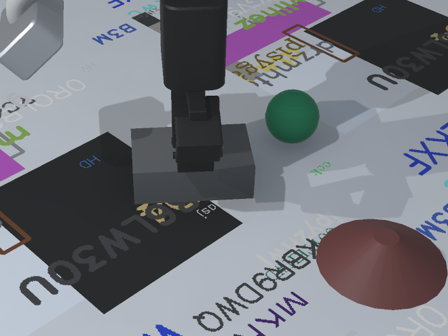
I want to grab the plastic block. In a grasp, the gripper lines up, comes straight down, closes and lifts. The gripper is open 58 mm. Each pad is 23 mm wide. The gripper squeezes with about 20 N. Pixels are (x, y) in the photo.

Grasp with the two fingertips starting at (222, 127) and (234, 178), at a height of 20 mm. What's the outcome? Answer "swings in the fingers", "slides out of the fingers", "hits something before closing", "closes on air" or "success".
success
